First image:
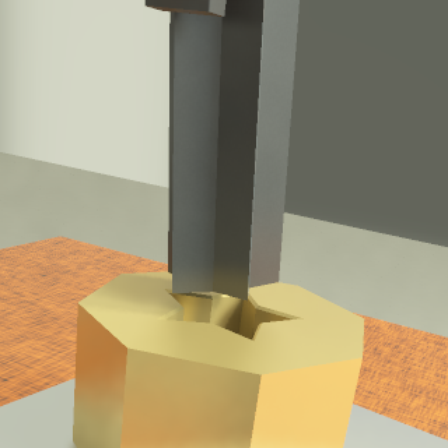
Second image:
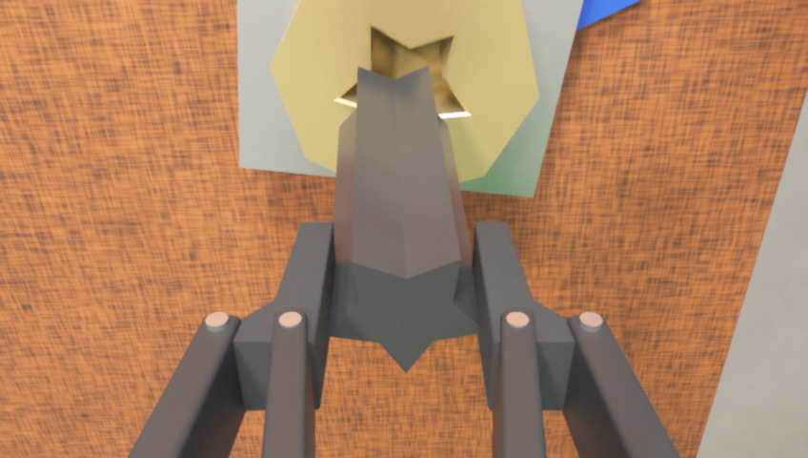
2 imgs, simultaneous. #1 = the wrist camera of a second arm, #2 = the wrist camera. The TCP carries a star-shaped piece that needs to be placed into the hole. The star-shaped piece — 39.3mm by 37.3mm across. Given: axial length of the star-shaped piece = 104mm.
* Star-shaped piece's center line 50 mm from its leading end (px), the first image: (225, 128)

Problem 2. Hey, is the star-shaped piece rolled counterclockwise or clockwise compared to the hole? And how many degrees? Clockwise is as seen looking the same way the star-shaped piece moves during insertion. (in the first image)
Counterclockwise, 6.7°
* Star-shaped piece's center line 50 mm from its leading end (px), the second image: (398, 188)

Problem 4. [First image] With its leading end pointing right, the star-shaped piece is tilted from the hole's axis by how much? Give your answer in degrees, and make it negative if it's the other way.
4.6

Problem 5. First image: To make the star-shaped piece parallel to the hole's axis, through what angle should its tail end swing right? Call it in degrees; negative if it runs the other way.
4.6
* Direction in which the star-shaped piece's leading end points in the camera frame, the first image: [-0.05, 0.93, 0.37]
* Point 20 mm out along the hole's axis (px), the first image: (232, 252)

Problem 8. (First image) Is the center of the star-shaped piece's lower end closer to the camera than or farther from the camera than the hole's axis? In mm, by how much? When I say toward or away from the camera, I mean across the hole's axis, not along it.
Farther, 6.3 mm

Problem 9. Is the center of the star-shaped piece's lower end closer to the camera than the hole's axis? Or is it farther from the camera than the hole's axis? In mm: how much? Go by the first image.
Farther, 6.3 mm
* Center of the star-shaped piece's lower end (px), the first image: (219, 282)
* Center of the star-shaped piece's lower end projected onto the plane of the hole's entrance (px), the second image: (393, 101)
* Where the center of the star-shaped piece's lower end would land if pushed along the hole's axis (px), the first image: (216, 302)
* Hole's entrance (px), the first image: (225, 310)
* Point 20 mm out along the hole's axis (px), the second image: (405, 109)
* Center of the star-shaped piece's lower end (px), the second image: (393, 109)
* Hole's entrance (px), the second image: (405, 86)
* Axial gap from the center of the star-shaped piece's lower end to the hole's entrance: 7.5 mm

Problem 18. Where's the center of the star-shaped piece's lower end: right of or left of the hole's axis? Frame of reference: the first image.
Left

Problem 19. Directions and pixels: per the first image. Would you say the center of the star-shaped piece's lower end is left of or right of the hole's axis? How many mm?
Left, 3.1 mm

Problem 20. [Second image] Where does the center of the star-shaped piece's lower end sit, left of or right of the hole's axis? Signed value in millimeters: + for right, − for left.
-4.1

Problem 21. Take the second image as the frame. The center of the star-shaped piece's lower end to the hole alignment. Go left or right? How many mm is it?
Right, 4.1 mm
